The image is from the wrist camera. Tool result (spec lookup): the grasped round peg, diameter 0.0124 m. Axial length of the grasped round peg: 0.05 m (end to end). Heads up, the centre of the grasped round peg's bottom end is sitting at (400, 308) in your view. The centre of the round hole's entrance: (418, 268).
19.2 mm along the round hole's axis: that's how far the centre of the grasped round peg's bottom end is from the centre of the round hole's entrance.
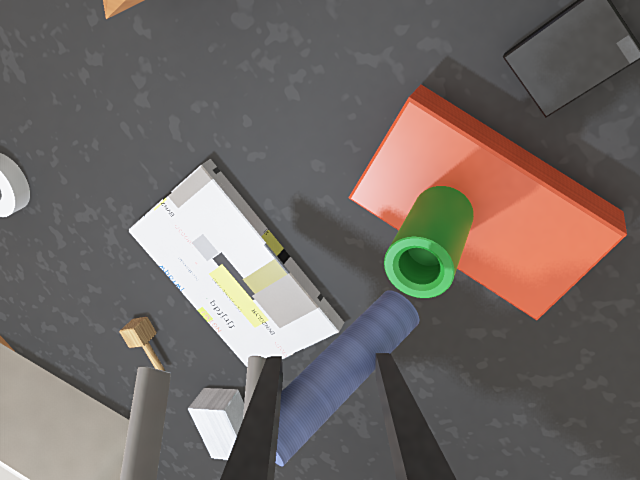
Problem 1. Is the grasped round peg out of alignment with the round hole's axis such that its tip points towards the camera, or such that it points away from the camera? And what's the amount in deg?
towards, 21°
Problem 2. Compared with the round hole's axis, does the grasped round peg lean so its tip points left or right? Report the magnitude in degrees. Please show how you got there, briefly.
Tip at (400, 308)
30 mm back along its center line: (325, 384)
If it were straight, that would be at (367, 383)
The difference has a component of 39.1 px left
At about 4.27 px/mm, that's 39.1 / 4.27 = 9.2 mm
Its tail end leans asin(9.2 / 30) = 18° that way, so its tip points right
Answer: right, 18°
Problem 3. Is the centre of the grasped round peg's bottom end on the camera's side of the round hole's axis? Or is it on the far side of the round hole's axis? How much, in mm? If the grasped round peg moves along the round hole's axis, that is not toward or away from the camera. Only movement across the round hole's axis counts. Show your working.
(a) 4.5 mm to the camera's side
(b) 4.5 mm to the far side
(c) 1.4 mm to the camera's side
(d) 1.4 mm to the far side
Tip at (400, 308), round hole at (418, 268)
Gap along the axis ≈ 19.2 mm
Pushed straight in, it lands at (416, 272)
Its miss has a component of 3.8 px away from the camera
Scale that way ≈ 2.79 px/mm
Offset = 3.8 / 2.79 = 1.4 mm
Answer: d
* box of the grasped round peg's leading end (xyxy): [382, 290, 419, 326]
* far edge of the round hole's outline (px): (411, 284)
